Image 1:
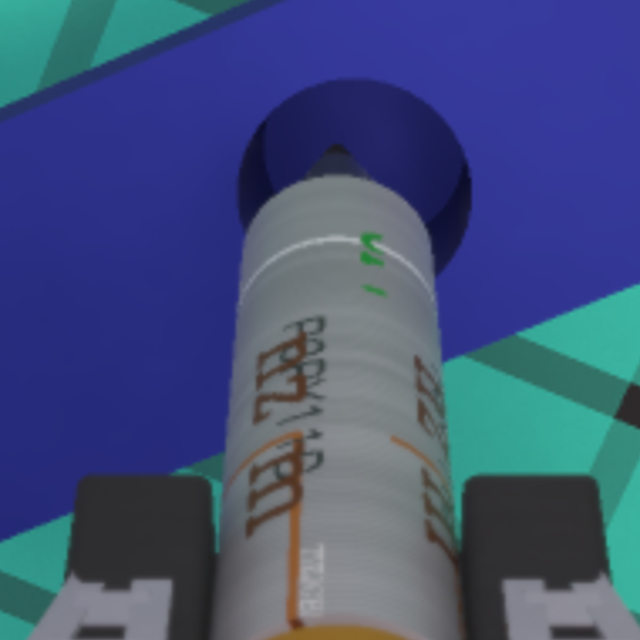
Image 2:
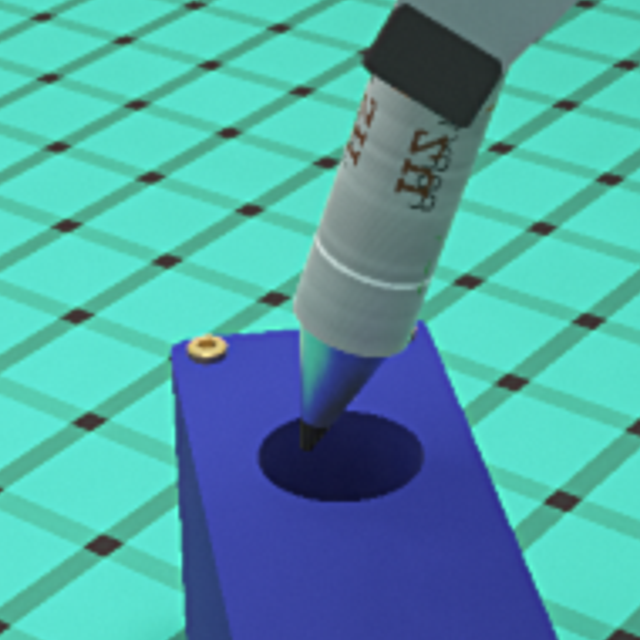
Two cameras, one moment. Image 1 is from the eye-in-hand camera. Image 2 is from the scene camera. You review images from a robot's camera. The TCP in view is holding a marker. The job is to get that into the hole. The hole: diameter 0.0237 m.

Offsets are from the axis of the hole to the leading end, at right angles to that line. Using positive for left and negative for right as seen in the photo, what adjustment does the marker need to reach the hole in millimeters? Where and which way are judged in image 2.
-5 mm
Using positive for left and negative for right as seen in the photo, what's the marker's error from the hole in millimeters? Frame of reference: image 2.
+5 mm
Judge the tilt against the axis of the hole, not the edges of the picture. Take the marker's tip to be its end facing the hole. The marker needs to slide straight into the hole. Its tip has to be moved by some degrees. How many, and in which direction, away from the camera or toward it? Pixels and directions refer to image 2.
2 degrees, toward the camera.
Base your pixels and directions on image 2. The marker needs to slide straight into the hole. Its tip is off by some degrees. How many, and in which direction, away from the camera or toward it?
2 degrees, away from the camera.
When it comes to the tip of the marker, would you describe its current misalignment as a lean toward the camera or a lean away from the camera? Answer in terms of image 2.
Away
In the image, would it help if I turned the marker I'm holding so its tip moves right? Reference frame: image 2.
Yes
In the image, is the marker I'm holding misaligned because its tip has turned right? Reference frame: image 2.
No
